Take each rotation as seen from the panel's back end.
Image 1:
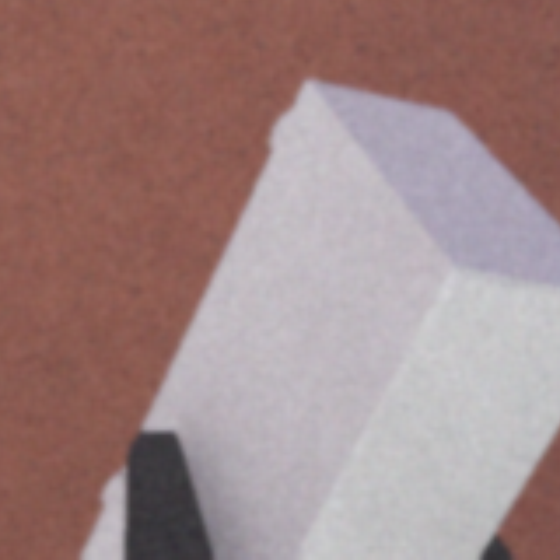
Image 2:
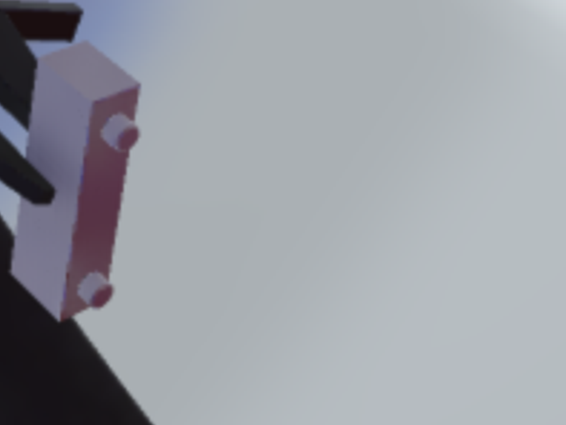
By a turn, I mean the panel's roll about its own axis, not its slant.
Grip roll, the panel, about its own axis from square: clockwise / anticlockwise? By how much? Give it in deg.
Clockwise, 17°
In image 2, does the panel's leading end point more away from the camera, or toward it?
Toward
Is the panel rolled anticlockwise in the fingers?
No
